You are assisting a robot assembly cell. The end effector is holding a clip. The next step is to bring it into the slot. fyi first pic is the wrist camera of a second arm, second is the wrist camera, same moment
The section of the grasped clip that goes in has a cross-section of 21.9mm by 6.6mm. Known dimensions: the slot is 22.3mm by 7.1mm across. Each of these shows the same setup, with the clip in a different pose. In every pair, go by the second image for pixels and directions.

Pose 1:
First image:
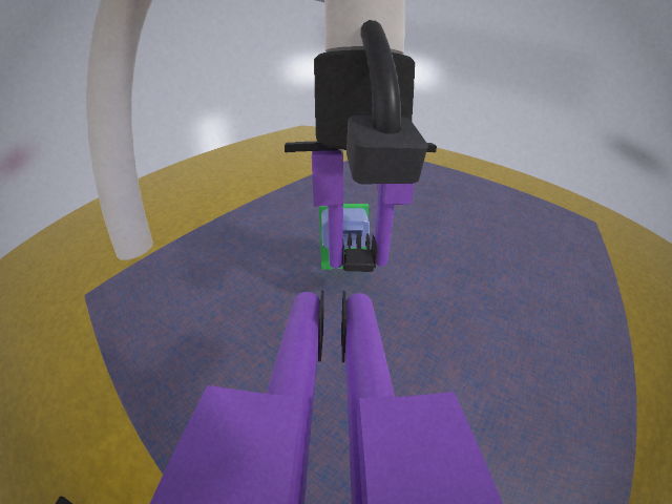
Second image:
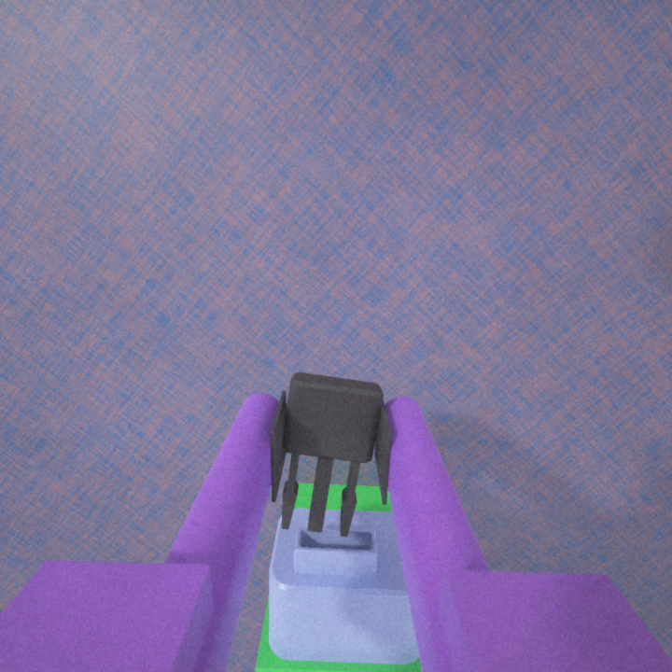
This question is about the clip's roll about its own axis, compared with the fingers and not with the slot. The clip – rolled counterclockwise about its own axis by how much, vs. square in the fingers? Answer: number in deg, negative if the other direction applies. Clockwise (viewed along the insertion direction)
0
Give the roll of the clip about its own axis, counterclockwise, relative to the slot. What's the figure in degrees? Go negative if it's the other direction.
0
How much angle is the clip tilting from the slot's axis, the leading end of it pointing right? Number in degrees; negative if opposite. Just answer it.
-6
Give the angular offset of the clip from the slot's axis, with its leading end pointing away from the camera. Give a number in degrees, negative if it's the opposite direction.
-4
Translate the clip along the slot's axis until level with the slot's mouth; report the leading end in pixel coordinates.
(314, 538)
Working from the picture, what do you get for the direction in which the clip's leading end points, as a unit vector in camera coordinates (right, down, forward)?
[-0.15, 0.97, 0.21]

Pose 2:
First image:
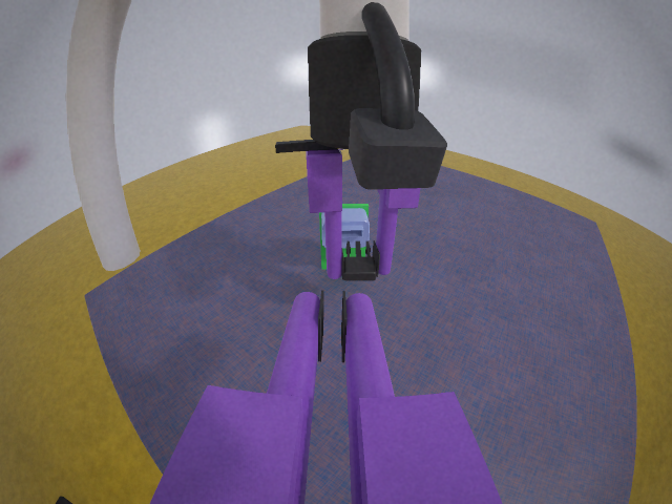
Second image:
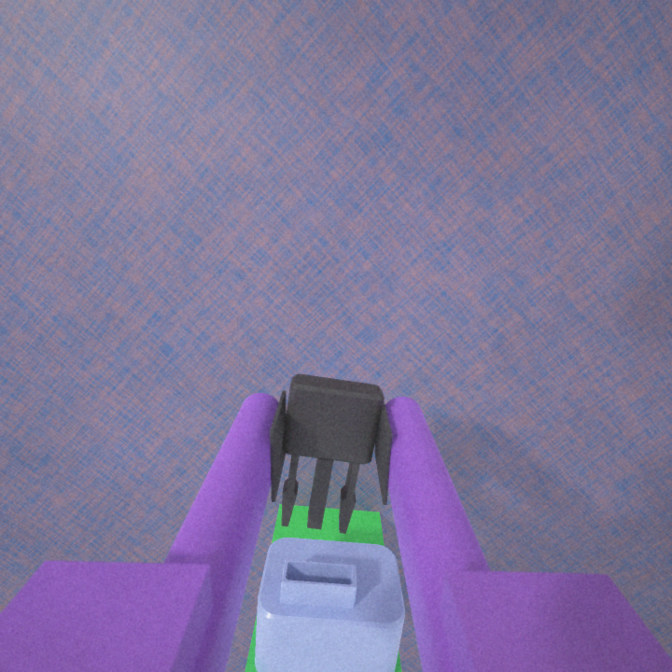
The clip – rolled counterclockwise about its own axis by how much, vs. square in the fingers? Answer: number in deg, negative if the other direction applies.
1
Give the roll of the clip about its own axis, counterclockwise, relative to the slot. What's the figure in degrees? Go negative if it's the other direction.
1
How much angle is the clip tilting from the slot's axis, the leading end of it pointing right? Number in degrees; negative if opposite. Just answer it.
-4
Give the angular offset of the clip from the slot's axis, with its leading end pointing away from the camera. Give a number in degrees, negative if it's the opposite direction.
-1
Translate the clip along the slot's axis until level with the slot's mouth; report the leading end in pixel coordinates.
(308, 583)
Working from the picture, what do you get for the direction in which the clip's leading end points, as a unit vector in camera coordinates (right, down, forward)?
[-0.16, 0.95, 0.27]
